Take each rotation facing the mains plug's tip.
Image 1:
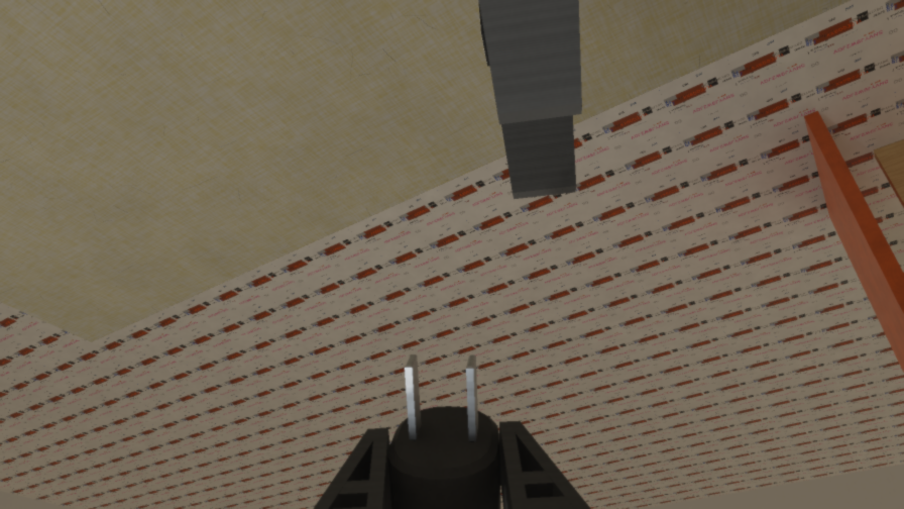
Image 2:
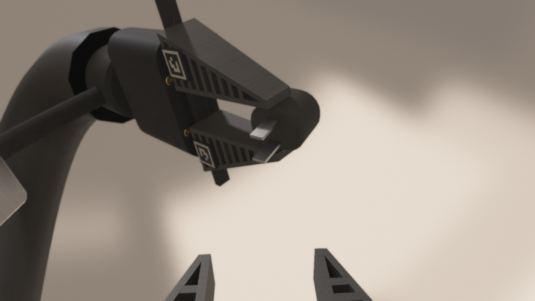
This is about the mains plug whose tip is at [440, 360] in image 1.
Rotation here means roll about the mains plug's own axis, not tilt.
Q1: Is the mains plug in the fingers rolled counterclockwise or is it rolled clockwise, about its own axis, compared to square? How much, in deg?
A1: clockwise, 8°
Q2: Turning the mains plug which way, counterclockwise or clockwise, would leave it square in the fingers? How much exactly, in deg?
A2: counterclockwise, 8°
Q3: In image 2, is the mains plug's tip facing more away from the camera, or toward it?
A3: toward
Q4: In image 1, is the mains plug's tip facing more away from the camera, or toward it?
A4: toward
